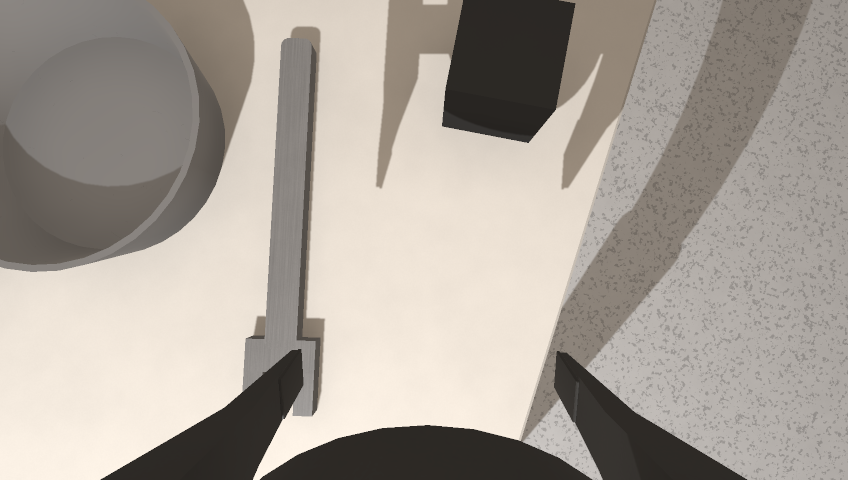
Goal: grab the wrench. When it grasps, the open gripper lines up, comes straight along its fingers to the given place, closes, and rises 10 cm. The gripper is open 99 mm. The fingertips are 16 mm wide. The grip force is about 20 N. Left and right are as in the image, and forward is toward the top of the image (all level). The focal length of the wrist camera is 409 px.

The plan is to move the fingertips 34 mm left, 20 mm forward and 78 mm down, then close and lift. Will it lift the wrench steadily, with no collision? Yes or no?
No

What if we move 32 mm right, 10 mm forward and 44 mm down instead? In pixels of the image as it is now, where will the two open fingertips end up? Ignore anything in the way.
(393, 323) and (591, 325)

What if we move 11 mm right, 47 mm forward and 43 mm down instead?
(351, 251) and (548, 252)

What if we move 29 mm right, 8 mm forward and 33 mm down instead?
(386, 333) and (596, 335)

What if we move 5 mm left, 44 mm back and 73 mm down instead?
(331, 413) and (507, 415)

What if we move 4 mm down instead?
(305, 364) and (552, 366)

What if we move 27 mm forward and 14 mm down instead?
(313, 295) and (544, 296)

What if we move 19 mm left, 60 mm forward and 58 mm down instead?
(303, 227) and (485, 228)
